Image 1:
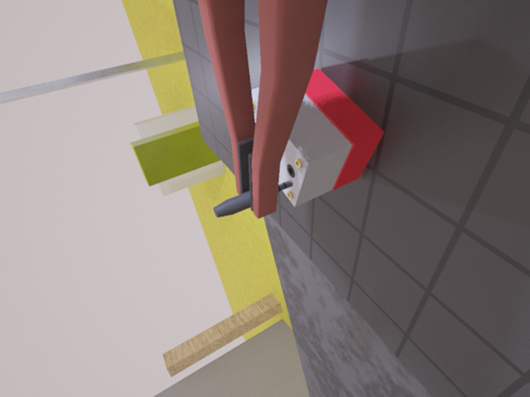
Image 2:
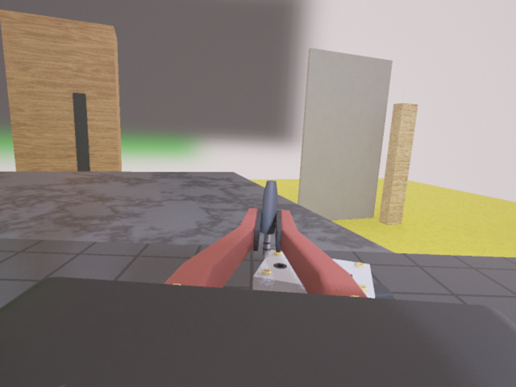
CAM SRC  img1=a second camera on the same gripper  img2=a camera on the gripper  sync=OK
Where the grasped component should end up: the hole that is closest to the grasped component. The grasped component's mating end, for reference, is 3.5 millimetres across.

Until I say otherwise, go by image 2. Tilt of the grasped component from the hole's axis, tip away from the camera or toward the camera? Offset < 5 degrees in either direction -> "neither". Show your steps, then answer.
If it were straight, the grasped component would be seen about 68° from end-on
It's seen about 66° from end-on
Its rear end leans 68 - 66 = 2° toward the camera, so its tip points away from the camera
Answer: neither
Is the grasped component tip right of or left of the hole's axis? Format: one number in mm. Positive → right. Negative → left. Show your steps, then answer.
Tip at x=265, y=256, hole at x=280, y=265
Gap along the axis ≈ 5.0 mm
Pushed straight in, it lands at x=265, y=265
Its miss has a component of 15.1 px left
Scale that way ≈ 1.84 px/mm
Offset = 15.1 / 1.84 = 8.2 mm
Answer: -8.2
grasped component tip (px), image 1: x=291, y=182
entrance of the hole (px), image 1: x=290, y=170
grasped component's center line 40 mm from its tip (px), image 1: x=218, y=211
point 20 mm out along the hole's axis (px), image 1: x=257, y=184
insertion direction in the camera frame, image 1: [0.86, -0.38, 0.35]
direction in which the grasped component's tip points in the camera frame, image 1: [0.87, -0.35, 0.35]
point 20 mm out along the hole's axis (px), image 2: x=282, y=230
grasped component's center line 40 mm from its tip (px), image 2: x=271, y=184
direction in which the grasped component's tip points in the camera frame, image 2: [-0.07, 0.97, 0.21]
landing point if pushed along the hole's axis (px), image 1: x=299, y=179
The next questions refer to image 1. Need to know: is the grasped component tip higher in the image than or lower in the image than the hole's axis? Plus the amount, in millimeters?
lower, 5.8 mm
